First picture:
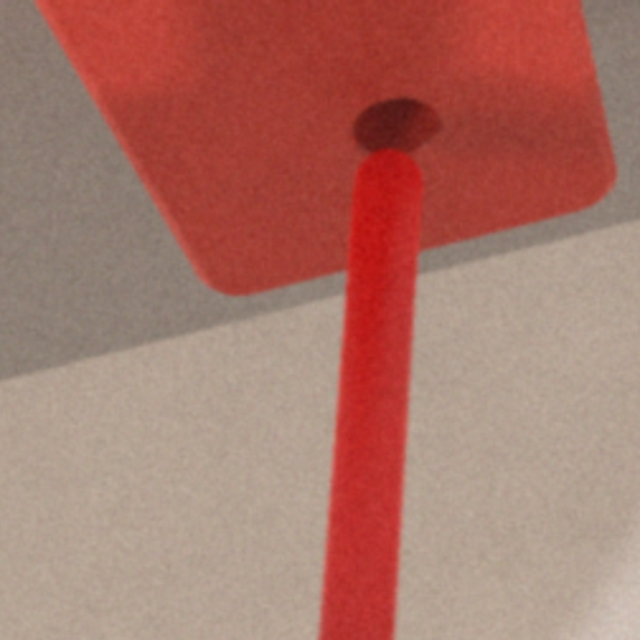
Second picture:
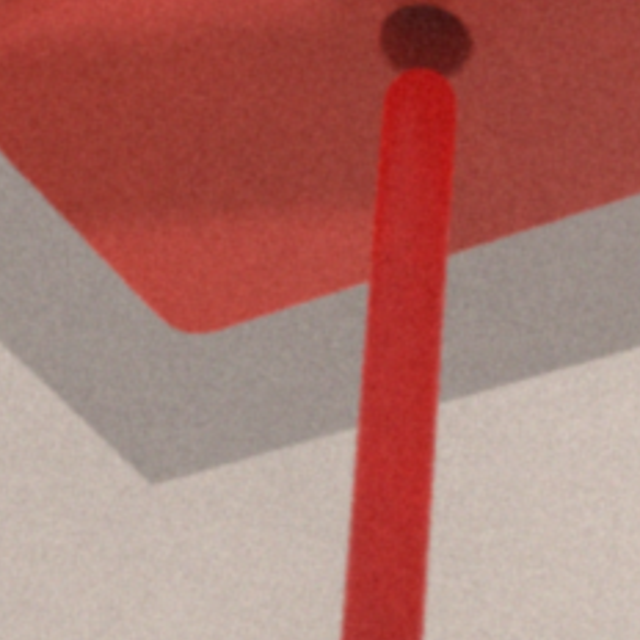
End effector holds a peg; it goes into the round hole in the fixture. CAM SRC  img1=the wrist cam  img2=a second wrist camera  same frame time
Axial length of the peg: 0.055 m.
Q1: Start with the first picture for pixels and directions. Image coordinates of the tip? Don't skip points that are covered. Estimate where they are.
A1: (390, 157)

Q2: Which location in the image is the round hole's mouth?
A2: (396, 129)

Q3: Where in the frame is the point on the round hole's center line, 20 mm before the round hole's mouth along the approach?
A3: (437, 408)

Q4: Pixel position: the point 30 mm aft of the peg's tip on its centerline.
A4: (358, 607)

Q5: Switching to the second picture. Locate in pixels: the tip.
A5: (422, 77)

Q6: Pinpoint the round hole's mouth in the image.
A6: (424, 43)

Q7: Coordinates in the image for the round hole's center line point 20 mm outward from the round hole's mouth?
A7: (374, 313)

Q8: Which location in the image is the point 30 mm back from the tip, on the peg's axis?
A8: (387, 566)

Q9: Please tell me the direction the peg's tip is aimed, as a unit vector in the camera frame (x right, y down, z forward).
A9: [0.07, -0.90, 0.43]

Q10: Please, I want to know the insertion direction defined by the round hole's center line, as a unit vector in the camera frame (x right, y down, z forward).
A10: [0.15, -0.82, 0.56]

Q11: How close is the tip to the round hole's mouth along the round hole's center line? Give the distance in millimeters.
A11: 2.1 mm

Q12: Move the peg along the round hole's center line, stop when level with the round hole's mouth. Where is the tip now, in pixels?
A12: (427, 51)

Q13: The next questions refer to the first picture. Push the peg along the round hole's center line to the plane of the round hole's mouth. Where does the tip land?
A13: (386, 130)

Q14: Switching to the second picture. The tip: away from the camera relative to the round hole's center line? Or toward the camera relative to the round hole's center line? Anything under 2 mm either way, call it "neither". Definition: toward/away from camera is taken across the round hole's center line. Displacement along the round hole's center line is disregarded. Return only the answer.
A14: neither

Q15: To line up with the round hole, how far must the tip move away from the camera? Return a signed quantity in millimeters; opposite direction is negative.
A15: -0.5

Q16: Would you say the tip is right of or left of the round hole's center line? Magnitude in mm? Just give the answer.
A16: Right, 0.2 mm

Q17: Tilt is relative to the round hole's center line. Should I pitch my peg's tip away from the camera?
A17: Yes.

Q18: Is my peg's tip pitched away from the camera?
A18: No.
